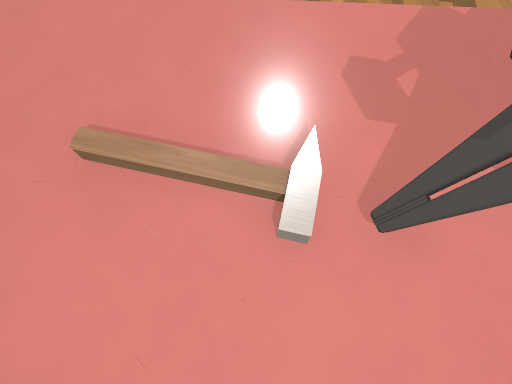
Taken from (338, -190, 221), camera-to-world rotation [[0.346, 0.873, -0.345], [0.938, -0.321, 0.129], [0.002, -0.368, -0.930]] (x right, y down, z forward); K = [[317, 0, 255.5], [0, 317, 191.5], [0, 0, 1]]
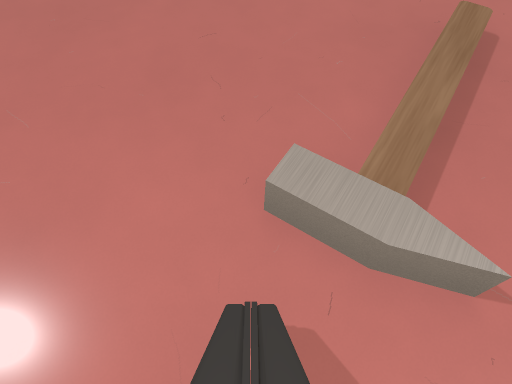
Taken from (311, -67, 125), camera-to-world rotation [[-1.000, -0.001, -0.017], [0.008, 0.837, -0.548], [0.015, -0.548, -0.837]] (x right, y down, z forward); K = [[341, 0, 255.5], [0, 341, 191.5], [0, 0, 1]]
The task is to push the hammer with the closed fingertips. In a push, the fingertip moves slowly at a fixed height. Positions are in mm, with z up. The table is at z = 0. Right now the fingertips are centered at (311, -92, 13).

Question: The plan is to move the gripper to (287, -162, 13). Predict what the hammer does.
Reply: It slides, and turns clockwise by about 40° (seen from above).

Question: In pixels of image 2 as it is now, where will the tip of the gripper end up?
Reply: (307, 147)

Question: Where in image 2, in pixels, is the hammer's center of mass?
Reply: (365, 198)

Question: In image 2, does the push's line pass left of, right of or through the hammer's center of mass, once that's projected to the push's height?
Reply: Left of it

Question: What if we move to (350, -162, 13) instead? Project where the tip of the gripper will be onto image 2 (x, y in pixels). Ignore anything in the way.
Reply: (158, 147)

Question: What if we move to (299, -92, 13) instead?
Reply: (288, 320)

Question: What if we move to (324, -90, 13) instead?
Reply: (208, 326)
